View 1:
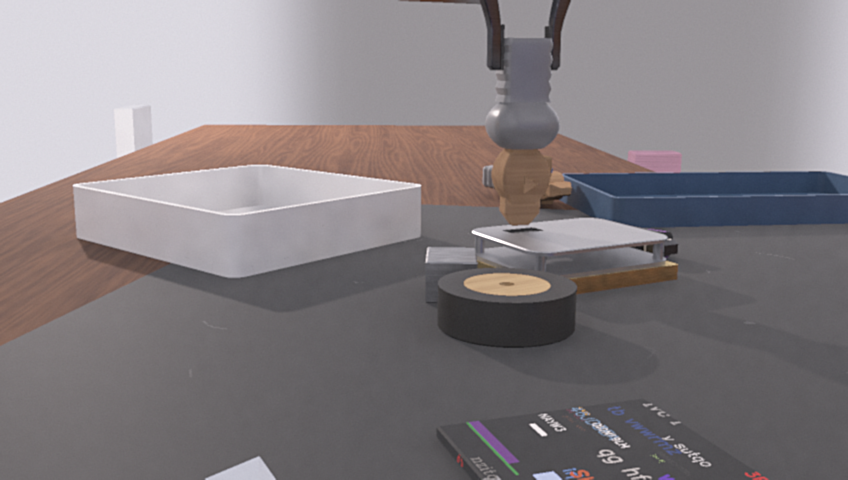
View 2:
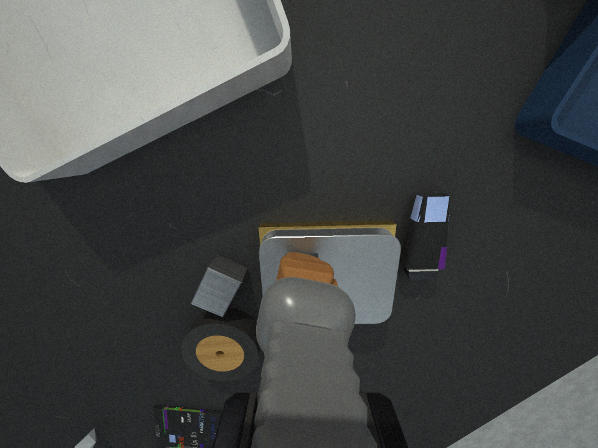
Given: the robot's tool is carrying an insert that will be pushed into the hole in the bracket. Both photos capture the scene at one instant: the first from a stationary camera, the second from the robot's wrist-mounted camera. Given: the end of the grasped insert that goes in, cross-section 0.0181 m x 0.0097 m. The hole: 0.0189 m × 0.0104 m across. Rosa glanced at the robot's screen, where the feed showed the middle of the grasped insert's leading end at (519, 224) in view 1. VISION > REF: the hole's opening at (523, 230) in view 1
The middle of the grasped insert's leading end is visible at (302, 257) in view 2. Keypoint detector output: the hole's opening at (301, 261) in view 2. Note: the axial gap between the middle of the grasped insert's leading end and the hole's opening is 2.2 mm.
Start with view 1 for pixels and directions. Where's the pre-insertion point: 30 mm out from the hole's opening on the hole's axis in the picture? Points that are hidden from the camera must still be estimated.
(525, 169)
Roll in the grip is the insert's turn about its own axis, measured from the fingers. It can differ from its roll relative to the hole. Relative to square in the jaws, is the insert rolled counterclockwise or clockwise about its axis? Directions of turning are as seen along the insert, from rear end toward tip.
clockwise
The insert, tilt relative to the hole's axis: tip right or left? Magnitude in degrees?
0.0°
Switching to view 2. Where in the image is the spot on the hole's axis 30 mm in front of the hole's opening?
(303, 293)
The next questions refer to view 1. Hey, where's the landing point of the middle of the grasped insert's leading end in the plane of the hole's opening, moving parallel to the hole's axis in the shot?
(519, 229)
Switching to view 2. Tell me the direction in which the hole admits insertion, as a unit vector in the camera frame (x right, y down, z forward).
[0.00, -0.34, 0.94]
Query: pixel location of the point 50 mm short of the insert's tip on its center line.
(304, 322)
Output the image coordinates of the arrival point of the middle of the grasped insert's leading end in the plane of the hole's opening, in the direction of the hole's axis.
(301, 255)
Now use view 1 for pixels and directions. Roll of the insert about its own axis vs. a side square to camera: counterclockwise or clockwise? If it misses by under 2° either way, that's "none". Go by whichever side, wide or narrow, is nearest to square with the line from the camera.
counterclockwise
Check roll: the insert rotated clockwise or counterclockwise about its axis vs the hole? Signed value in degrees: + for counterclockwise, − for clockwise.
-13.7
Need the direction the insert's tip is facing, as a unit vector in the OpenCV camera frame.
[-0.01, 0.98, 0.20]
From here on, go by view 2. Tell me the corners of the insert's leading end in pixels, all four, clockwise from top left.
(295, 252), (310, 255), (308, 262), (293, 259)
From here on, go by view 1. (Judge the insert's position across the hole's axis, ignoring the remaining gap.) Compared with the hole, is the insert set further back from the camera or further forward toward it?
Further back
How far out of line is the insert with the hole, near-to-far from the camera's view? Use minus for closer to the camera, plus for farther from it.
+3 mm
